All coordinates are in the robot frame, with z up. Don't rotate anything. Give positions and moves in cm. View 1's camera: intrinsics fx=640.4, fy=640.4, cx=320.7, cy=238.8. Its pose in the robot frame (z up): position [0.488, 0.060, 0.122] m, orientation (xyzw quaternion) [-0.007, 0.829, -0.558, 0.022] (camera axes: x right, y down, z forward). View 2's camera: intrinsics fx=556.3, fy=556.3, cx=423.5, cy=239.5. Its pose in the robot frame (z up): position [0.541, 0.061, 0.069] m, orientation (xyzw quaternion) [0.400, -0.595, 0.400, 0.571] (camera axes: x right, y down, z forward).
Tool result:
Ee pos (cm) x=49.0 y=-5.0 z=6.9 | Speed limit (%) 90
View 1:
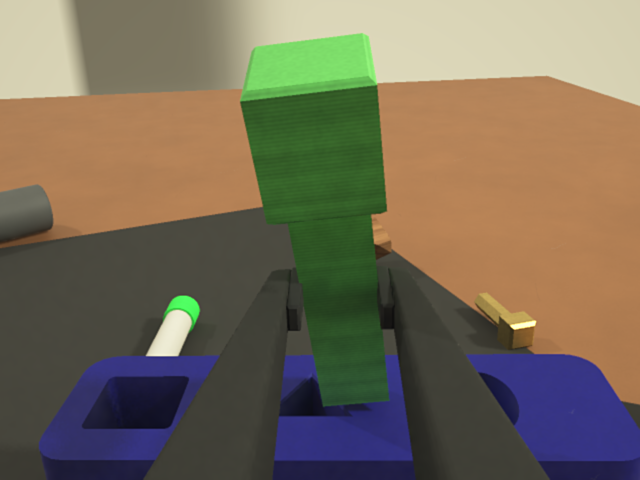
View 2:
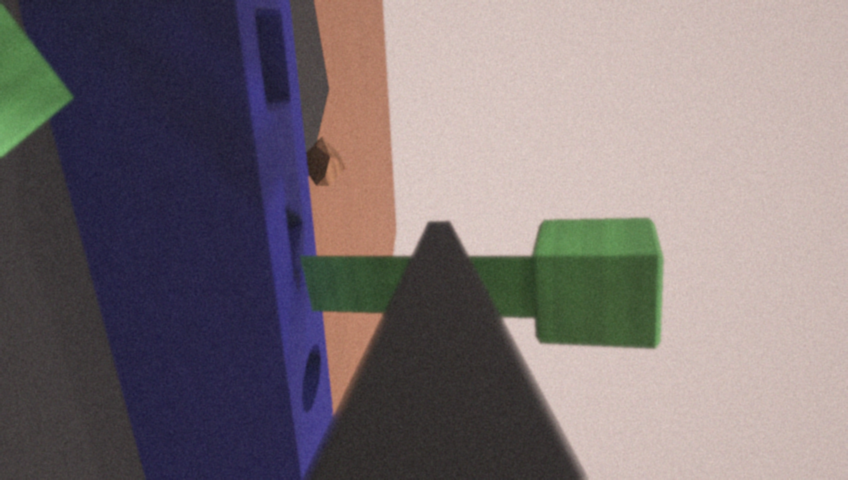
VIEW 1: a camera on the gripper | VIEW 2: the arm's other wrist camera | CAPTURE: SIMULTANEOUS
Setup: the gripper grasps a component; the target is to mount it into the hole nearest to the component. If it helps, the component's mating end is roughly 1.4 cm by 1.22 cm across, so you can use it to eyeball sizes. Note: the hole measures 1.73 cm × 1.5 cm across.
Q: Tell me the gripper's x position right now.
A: 49.0
